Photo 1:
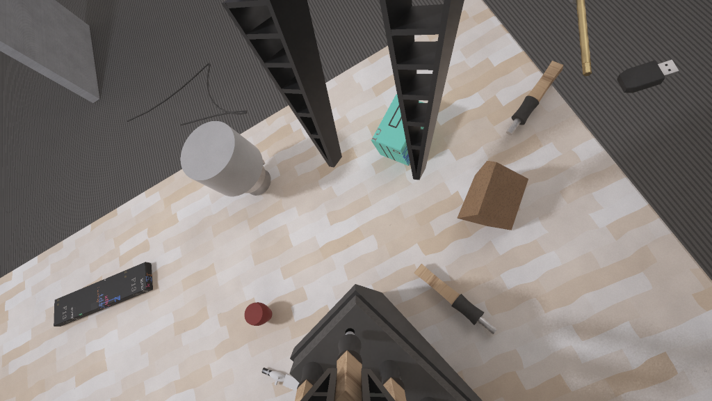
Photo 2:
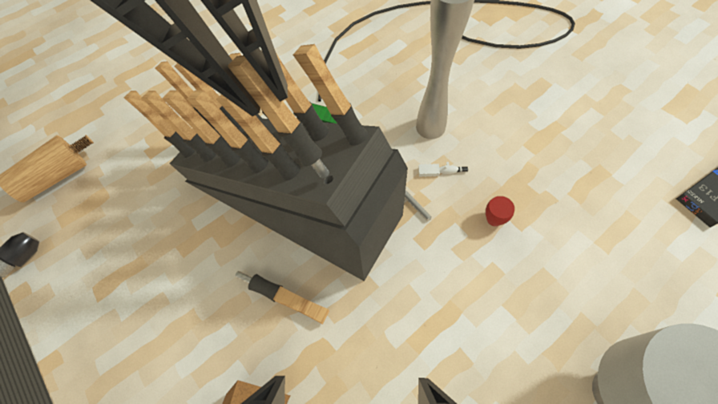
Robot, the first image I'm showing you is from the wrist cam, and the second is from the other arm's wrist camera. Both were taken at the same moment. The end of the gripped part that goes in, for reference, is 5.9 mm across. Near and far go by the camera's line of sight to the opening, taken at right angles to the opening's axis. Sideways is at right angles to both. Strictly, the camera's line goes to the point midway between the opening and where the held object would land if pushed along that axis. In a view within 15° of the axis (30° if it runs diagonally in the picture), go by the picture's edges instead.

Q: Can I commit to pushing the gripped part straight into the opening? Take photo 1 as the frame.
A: Yes. It's lined up and straight, so push it straight in.
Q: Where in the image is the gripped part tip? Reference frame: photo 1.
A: (349, 336)
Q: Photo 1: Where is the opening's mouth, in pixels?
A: (350, 333)
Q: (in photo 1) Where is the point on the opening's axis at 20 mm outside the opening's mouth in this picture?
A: (349, 346)
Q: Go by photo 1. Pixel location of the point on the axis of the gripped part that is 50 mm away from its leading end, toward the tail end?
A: (349, 374)
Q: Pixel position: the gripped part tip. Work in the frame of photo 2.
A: (324, 174)
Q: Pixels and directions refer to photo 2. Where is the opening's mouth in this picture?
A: (328, 179)
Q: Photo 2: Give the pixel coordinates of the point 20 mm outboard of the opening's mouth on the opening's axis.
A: (310, 156)
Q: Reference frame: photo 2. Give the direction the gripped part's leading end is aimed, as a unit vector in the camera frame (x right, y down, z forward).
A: [0.44, 0.60, 0.67]
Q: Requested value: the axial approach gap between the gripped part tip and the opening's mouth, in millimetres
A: 4.5 mm
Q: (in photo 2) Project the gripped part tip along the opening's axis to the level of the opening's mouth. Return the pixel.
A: (328, 179)
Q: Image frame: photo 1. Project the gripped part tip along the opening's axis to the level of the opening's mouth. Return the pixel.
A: (350, 333)
